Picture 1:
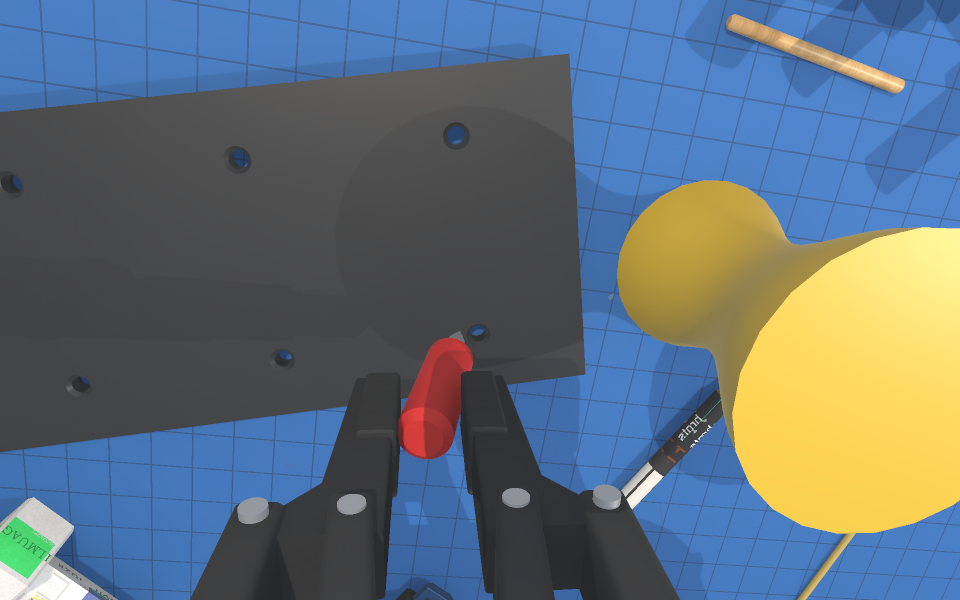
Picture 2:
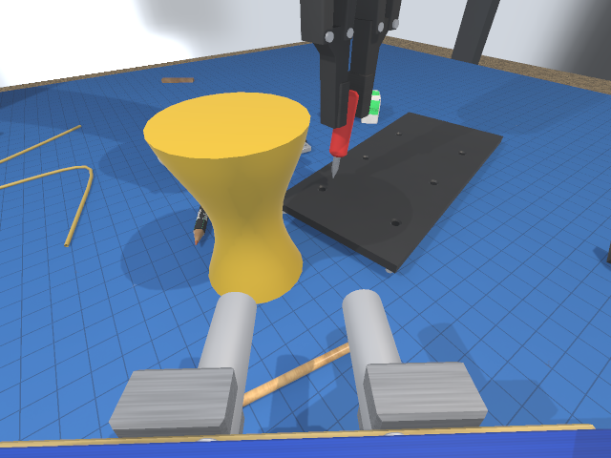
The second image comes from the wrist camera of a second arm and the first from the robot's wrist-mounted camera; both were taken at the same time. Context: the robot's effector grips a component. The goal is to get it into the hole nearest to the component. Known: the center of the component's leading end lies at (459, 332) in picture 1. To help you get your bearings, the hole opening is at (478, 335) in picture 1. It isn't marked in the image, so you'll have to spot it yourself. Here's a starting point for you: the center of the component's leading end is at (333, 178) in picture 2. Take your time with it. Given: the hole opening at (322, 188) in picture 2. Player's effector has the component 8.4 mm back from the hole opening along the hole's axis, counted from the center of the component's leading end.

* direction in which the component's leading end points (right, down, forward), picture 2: [-0.12, 0.81, 0.57]

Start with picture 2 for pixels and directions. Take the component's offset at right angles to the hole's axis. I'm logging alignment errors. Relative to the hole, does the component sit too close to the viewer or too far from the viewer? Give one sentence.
It sits too far from the viewer.
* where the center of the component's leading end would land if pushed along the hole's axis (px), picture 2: (332, 187)

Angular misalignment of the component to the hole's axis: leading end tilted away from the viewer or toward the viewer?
toward

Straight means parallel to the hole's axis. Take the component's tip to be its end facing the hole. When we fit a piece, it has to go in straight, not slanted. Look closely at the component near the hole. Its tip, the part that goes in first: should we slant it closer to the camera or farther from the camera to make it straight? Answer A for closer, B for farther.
B
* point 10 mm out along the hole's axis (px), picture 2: (322, 177)

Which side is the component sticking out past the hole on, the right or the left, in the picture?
right

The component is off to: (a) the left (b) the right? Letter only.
b
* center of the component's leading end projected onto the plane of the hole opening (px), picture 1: (457, 322)
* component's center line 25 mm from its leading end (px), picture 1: (447, 367)

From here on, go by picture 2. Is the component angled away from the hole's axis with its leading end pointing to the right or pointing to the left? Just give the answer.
left

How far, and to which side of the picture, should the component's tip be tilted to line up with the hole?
7° to the right
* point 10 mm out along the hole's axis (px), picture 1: (481, 347)

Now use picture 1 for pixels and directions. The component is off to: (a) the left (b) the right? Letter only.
a

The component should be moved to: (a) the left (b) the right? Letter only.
b
